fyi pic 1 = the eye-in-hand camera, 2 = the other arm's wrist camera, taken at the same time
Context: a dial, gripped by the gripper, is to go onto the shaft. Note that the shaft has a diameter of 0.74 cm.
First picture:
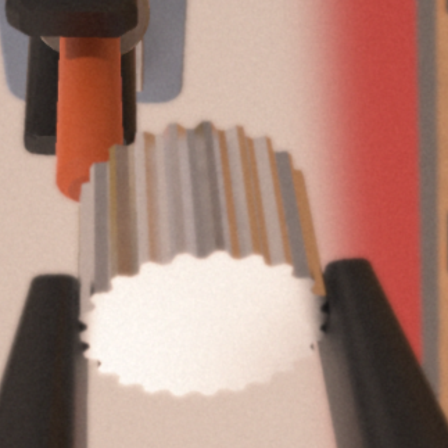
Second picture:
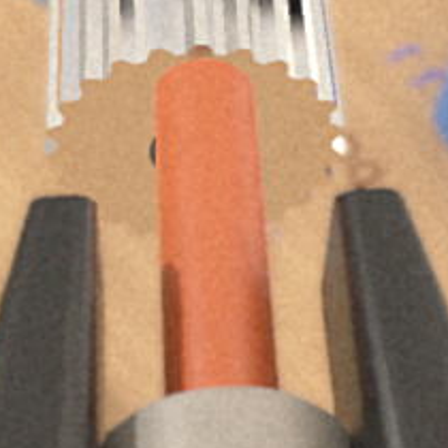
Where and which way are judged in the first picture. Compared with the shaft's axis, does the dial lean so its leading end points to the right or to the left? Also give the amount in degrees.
0 deg
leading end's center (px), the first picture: (194, 206)
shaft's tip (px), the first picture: (89, 190)
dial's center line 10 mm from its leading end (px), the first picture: (200, 279)
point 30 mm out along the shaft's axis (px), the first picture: (89, 438)
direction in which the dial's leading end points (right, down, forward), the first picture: [-0.10, -0.81, 0.58]
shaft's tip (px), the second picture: (203, 80)
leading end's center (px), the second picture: (195, 151)
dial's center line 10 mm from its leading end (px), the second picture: (191, 62)
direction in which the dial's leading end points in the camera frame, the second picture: [0.06, 0.82, -0.57]
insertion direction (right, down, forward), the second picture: [0.06, 0.82, -0.57]
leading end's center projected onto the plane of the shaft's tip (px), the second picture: (197, 176)
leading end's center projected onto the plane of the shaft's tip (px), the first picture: (192, 188)
